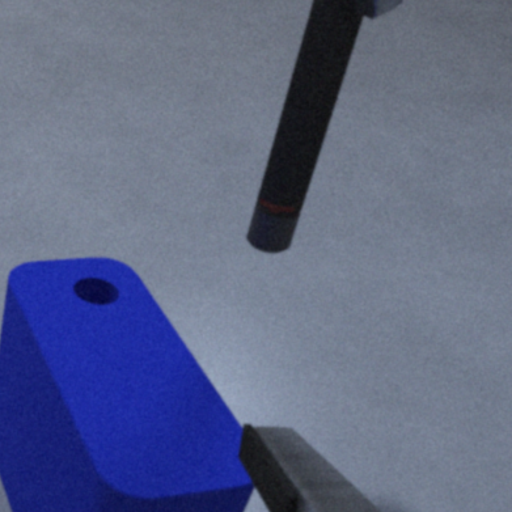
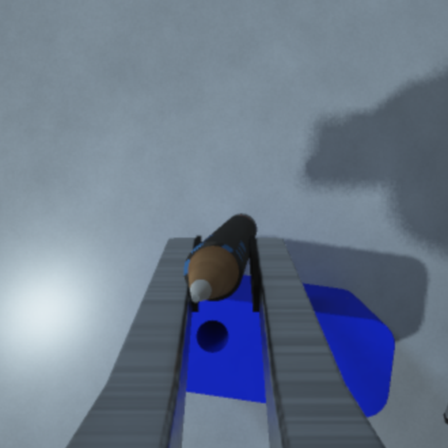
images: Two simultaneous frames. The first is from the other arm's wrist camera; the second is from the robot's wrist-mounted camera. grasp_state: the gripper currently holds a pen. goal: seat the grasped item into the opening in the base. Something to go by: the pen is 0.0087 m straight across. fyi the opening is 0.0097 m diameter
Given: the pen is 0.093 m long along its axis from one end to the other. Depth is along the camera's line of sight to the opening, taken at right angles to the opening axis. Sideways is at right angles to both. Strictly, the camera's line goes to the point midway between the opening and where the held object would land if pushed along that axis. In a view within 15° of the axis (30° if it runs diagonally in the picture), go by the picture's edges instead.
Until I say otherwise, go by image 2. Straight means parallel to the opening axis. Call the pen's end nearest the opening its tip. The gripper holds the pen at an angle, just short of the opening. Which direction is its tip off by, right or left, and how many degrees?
Right, 4 degrees
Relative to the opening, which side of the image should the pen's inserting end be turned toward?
Left
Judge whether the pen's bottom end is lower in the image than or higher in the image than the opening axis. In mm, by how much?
32.9 mm higher
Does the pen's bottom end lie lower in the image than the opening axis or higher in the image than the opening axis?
Higher
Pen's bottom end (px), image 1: [266, 245]
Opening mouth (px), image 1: [96, 290]
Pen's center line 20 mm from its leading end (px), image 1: [294, 153]
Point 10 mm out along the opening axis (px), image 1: [105, 250]
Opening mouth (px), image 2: [212, 336]
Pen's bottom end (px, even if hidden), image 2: [241, 228]
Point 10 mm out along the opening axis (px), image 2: [211, 346]
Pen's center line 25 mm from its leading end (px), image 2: [235, 237]
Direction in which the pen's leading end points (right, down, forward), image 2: [0.08, 0.03, 1.00]
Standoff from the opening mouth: 11.4 mm
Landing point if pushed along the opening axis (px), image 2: [241, 225]
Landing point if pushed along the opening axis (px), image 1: [250, 290]
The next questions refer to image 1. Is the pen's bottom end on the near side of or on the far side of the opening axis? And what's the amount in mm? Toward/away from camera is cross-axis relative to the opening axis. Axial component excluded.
15.3 mm to the far side
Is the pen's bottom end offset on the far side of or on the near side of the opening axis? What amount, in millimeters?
15.3 mm to the far side
